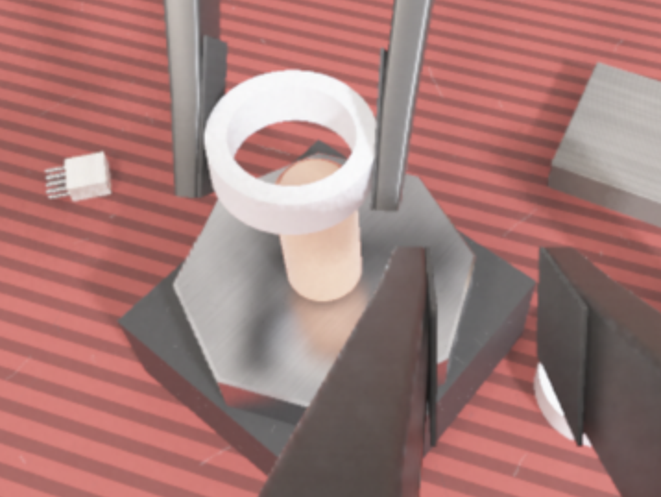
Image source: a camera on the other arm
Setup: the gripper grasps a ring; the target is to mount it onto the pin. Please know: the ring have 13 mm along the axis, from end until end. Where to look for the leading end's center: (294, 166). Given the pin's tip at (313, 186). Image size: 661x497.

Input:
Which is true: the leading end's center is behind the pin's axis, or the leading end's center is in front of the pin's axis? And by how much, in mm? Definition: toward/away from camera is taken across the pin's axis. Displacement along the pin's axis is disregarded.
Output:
1.0 mm behind

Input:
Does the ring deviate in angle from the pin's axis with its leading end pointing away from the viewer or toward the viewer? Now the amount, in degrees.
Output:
1° away

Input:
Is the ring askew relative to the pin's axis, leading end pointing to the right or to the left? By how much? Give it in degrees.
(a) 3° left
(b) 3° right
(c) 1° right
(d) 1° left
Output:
a

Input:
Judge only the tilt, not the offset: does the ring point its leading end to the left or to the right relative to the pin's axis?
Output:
left
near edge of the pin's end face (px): (318, 214)
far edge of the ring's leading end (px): (285, 105)
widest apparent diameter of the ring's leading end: 164 px
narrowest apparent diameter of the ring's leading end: 129 px
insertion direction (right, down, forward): [-0.01, 0.58, 0.82]
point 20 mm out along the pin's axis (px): (307, 137)
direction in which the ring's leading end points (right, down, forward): [-0.07, 0.57, 0.82]

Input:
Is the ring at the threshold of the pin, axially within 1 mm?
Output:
no
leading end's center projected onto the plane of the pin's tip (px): (297, 186)
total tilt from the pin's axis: 3°
